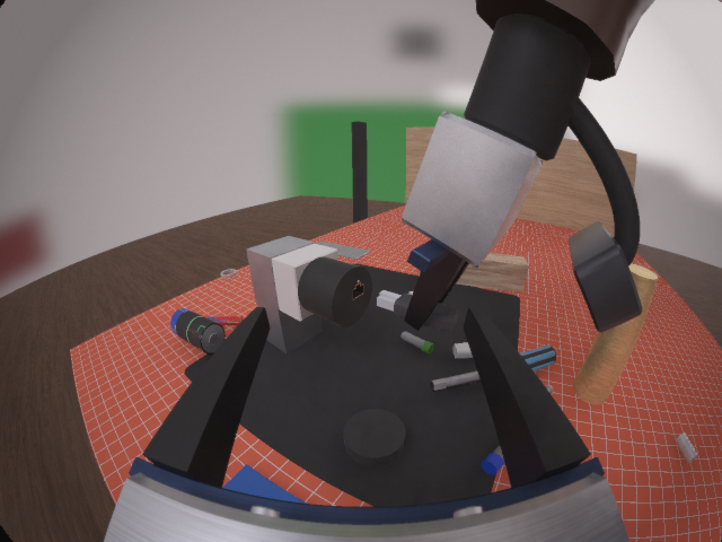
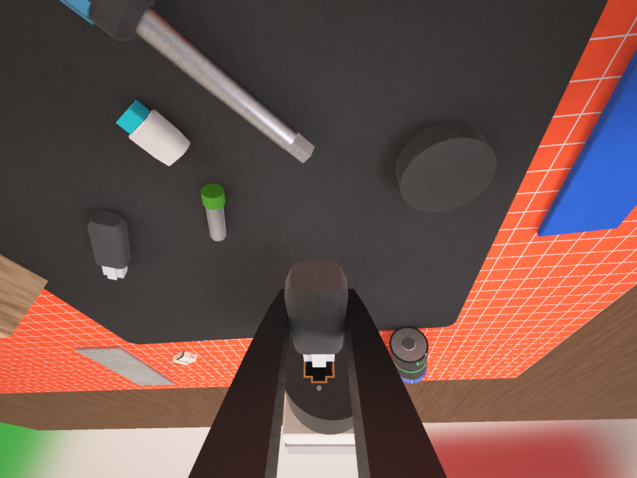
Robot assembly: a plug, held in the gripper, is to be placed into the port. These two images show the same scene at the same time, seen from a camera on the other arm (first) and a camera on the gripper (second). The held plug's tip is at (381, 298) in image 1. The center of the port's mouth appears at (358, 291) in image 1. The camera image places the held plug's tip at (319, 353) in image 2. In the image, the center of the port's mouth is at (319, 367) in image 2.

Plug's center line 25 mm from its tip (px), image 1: (412, 308)
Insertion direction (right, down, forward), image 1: [-0.80, -0.22, 0.56]
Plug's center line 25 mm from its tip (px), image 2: (317, 325)
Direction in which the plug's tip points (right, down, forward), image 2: [0.02, 0.64, 0.77]
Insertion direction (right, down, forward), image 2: [0.00, 0.65, 0.76]
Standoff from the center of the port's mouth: 20.6 mm
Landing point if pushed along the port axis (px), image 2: (319, 370)
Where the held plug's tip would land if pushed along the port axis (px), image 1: (358, 290)
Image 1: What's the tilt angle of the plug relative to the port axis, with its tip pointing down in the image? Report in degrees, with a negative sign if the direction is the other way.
1
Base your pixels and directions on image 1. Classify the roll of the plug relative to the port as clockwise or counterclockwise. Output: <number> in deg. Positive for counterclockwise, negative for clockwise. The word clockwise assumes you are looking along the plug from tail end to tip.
0
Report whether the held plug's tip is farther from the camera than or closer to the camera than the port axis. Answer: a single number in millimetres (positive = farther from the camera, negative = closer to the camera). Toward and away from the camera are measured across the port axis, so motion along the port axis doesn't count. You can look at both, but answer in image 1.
-0.6
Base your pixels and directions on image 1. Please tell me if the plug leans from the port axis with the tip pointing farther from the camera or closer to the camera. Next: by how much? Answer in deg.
1° closer
